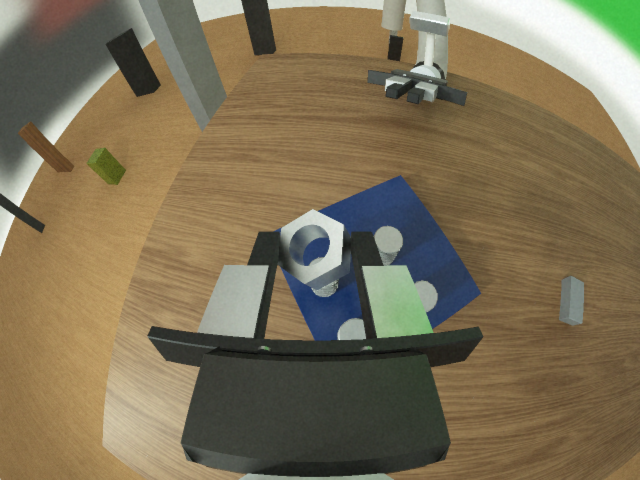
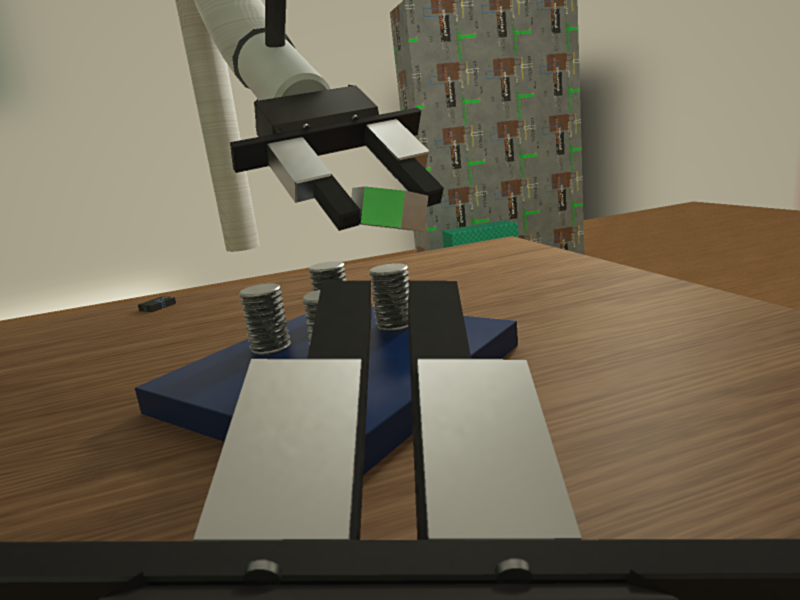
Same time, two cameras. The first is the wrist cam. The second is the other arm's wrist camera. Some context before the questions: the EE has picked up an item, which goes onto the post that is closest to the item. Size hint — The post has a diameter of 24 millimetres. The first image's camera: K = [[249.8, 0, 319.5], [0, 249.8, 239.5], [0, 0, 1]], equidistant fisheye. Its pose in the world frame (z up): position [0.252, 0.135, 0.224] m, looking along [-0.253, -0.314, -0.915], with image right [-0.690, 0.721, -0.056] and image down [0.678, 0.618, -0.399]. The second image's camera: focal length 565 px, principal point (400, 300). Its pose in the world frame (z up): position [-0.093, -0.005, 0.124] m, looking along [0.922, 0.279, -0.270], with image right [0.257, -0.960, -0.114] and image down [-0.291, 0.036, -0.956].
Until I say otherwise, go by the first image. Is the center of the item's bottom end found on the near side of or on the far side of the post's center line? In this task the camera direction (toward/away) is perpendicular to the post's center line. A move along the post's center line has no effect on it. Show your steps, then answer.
The first image: lower end at (320, 255), post at (322, 272)
The second image: lower end at (386, 227), post at (388, 267)
Let g be the gap along the axis, d the offset away from the first image's camera, and s the offset to the right in the first image
s ≈ 0.6 mm
In the first image it looks 10.5 mm out along the axis: 0.28 g + 0.96 d - 0.01 s = 10.5
In the second image it looks 23.3 mm out along the axis: 0.98 g - 0.18 d - 0.12 s = 23.3
Solving: g = 24.5 mm, d = 3.8 mm
So: Far side

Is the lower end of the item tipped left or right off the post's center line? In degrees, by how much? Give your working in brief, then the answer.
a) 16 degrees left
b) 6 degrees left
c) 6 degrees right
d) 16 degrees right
Lower end at (320, 255)
20 mm back along its center line: (309, 245)
If it were straight, that would be at (318, 243)
The difference has a component of 10.0 px left
At about 1.8 px/mm, that's 10.0 / 1.8 = 5.6 mm
Its rear end leans asin(5.6 / 20) = 16° that way, so its lower end points right
So: d

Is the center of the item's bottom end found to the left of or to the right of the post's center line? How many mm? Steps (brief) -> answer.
Lower end at (320, 255), post at (322, 272)
Gap along the axis ≈ 24.6 mm
Pushed straight on, it lands at (322, 267)
Its miss has a component of 0.9 px right
Scale that way ≈ 1.39 px/mm
Offset = 0.9 / 1.39 = 0.6 mm
So: Right, 0.6 mm
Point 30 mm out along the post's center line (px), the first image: (320, 258)
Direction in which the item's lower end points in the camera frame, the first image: [0.33, 0.34, 0.88]
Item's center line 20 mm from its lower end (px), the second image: (389, 192)
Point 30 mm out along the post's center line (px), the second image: (382, 217)
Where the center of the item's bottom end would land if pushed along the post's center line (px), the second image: (391, 268)
